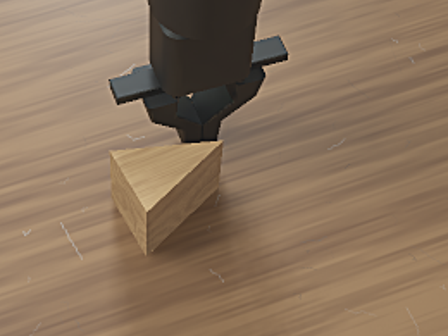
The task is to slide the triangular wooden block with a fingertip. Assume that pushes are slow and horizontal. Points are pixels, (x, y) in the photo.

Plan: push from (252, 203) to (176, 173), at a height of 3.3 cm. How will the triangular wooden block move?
It slides, and turns counterclockwise by about 35° (seen from above).
